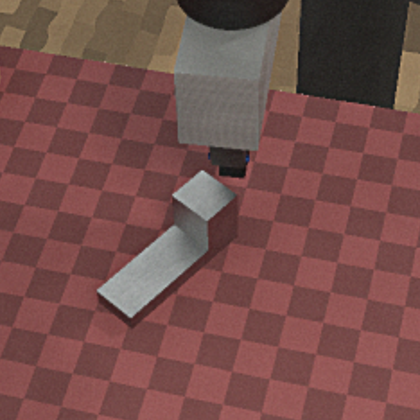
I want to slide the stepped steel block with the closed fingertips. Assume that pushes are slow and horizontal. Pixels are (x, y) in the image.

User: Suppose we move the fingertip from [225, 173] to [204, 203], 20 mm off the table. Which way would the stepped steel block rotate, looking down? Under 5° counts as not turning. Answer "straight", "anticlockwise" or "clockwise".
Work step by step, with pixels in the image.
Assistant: In the image, it goes mostly down.
The center of mass is at [183, 241]. Projected to the push's height, it's at [182, 234].
The push's line passes through the center of mass.
Pushing down, through the center of mass, slides it with almost no turn.
Answer: straight
